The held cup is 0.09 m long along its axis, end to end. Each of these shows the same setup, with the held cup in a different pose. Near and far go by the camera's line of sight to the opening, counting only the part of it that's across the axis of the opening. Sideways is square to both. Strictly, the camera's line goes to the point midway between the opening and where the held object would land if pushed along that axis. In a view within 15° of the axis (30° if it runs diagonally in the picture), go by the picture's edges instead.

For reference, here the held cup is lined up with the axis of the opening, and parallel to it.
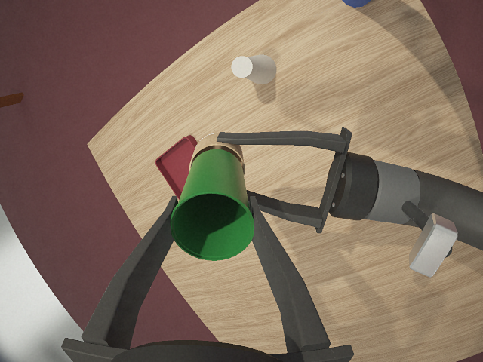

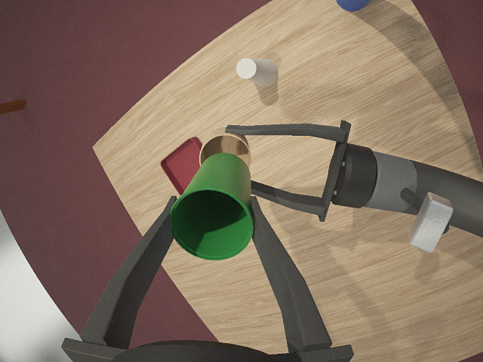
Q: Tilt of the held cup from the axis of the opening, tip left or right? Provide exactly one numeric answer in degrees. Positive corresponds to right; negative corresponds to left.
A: 6
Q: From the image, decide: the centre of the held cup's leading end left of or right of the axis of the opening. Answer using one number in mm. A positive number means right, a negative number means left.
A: -0.2
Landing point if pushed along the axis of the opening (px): (224, 167)

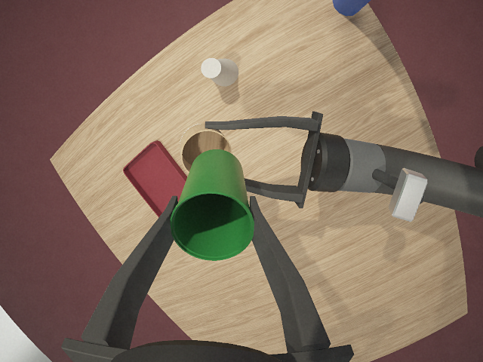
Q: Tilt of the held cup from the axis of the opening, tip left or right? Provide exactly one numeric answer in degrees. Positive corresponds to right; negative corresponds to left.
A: 12
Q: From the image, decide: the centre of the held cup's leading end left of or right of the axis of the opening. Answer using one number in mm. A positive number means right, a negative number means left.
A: 0.9
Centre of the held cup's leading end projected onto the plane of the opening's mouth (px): (211, 162)

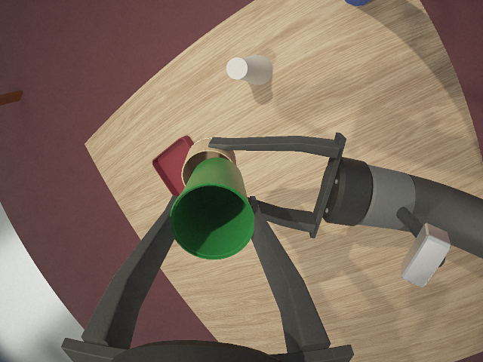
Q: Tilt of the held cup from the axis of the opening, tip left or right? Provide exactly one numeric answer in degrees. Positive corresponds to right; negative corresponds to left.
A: 1
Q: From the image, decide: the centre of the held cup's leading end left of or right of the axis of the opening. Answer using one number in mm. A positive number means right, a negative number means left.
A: 8.3
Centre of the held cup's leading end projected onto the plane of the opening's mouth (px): (217, 180)

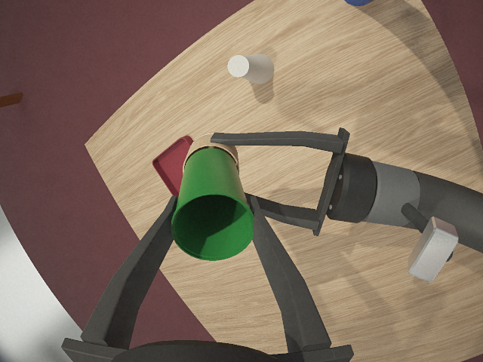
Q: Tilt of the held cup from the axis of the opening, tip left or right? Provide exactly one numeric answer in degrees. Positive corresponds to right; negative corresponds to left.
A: -4
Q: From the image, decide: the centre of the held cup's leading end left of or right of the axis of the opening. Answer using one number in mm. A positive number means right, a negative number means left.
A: -0.1
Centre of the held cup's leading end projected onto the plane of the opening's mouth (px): (210, 171)

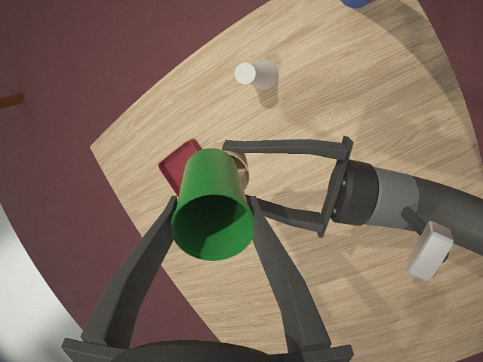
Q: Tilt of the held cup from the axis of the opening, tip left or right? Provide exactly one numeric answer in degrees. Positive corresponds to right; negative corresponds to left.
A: -4
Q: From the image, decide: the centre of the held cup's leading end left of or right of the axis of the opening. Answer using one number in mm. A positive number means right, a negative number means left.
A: -11.7
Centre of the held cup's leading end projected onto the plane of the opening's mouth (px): (211, 167)

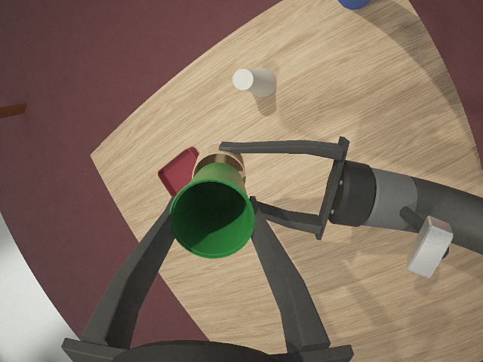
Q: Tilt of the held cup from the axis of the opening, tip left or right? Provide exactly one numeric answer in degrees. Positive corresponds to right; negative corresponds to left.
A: 2
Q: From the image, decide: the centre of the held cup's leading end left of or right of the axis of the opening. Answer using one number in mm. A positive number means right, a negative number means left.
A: 0.3
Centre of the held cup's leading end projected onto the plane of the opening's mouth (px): (218, 182)
